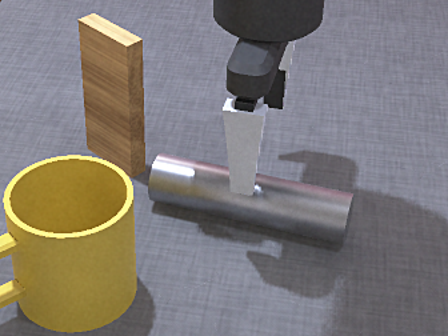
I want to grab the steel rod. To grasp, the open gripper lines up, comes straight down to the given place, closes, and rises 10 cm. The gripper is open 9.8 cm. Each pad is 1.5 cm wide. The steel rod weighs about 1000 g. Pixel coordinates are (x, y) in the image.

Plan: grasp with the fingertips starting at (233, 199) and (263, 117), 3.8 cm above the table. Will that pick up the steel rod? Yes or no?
No
